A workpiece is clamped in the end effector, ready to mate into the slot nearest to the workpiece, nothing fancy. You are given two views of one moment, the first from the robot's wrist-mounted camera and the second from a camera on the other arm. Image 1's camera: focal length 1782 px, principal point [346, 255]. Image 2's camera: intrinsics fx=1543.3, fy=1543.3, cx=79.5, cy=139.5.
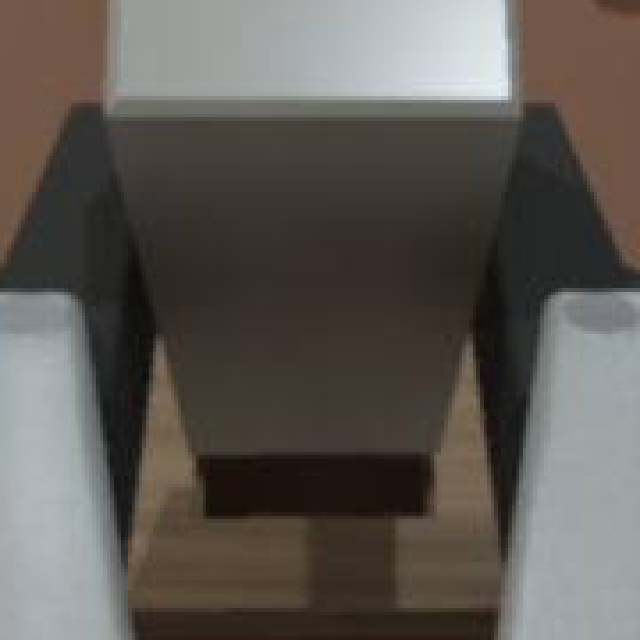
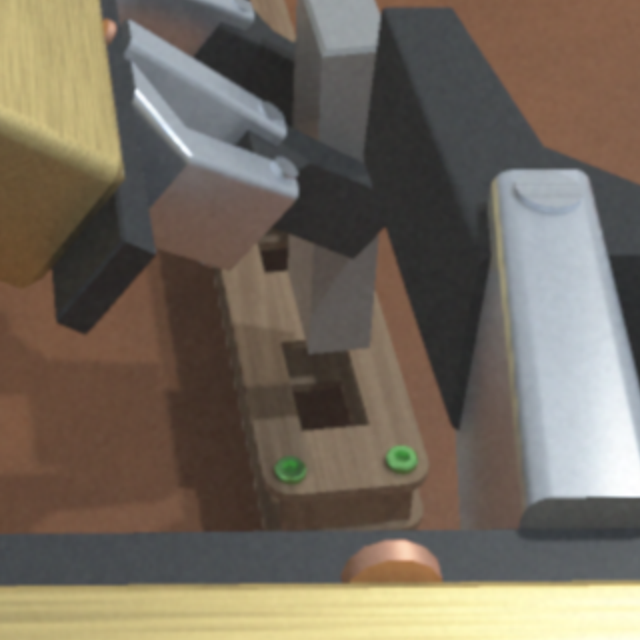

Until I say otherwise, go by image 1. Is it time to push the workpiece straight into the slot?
Yes. It's lined up and straight, so slide it straight in.
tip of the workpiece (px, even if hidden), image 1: [314, 394]
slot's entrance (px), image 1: [314, 452]
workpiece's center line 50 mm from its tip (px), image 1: [313, 188]
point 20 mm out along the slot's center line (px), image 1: [314, 398]
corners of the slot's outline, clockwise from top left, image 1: [195, 389], [432, 387], [436, 517], [193, 518]
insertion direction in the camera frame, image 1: [-0.02, 0.37, 0.93]
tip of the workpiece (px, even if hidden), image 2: [327, 311]
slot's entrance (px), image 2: [323, 382]
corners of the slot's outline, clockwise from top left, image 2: [280, 341], [344, 335], [370, 425], [301, 431]
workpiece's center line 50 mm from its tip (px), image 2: [338, 122]
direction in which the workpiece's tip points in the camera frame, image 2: [0.06, 0.78, 0.62]
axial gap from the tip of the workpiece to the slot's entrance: 21 mm
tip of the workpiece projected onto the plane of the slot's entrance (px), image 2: [323, 382]
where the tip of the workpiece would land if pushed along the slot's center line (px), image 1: [314, 452]
